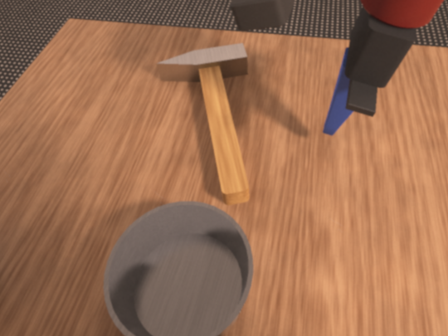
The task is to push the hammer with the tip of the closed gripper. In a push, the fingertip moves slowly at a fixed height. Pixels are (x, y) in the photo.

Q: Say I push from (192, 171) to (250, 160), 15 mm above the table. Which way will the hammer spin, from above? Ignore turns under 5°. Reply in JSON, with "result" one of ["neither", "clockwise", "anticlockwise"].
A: {"result": "anticlockwise"}

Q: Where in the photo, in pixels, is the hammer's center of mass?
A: (211, 69)

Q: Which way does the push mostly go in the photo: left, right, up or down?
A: right
